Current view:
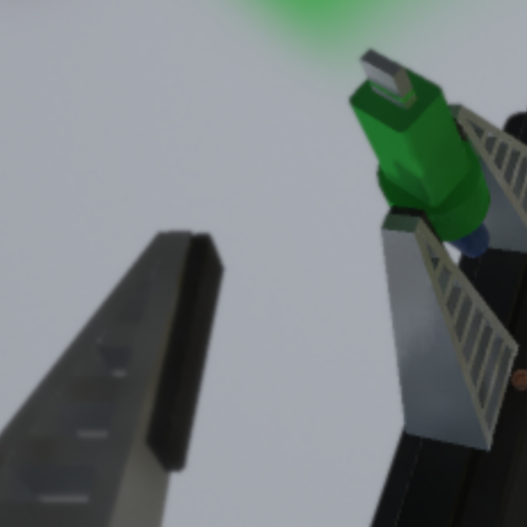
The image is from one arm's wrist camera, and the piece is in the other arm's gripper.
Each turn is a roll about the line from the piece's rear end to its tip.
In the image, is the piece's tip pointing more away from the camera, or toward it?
Toward
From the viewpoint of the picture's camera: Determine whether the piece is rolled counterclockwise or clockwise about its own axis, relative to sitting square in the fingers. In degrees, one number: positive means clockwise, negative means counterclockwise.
23.1
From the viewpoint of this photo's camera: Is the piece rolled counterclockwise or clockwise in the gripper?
Clockwise
